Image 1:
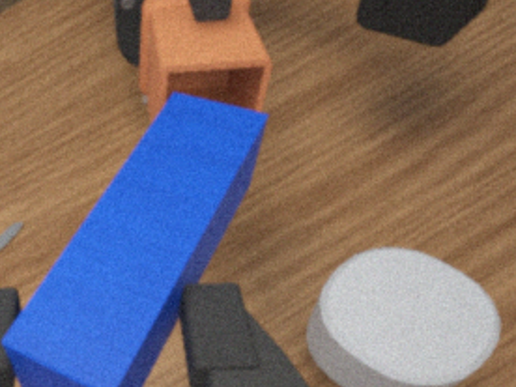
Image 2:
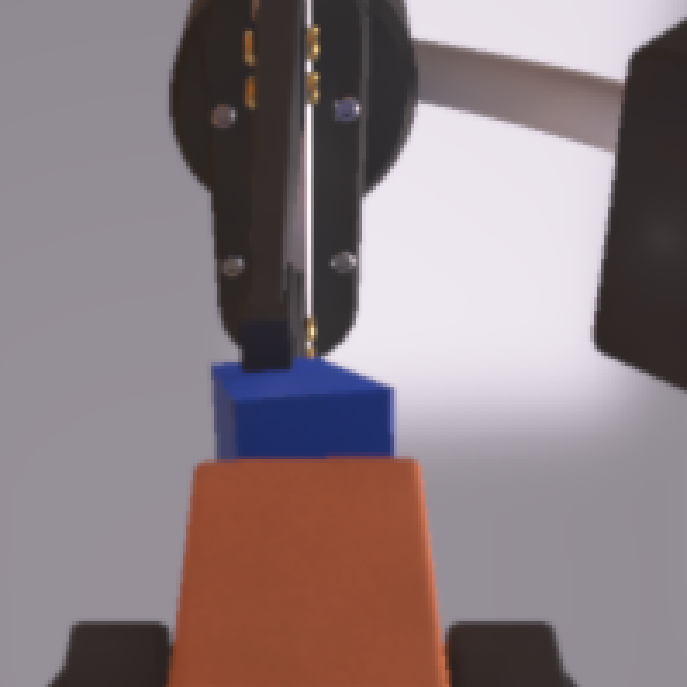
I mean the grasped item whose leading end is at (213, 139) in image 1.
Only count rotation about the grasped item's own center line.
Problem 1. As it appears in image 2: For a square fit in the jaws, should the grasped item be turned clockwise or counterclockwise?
counterclockwise
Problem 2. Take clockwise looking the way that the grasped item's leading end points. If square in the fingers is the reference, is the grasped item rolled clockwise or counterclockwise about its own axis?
counterclockwise
